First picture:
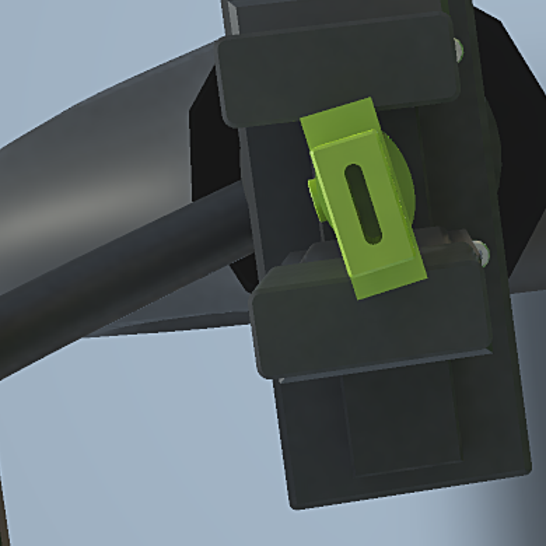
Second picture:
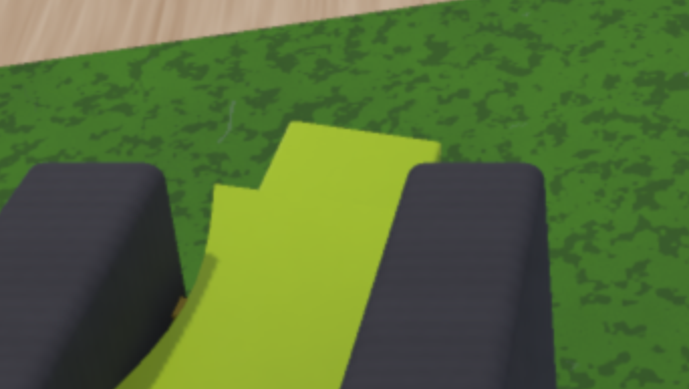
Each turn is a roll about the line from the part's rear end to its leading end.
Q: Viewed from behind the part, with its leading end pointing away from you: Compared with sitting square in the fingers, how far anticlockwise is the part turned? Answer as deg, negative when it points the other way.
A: -9.9
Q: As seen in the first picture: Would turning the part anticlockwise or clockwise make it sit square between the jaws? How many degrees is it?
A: 9.9° clockwise
